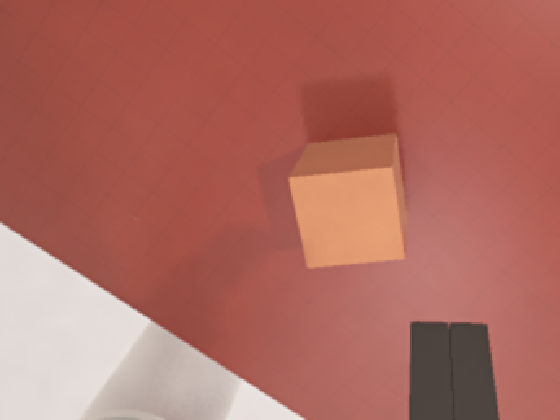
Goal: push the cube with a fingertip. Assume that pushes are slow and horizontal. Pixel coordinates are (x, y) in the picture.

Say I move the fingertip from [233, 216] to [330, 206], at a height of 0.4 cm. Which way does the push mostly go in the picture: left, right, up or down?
right

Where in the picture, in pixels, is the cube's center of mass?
[353, 197]

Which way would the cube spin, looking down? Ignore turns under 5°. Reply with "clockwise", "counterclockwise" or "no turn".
counterclockwise
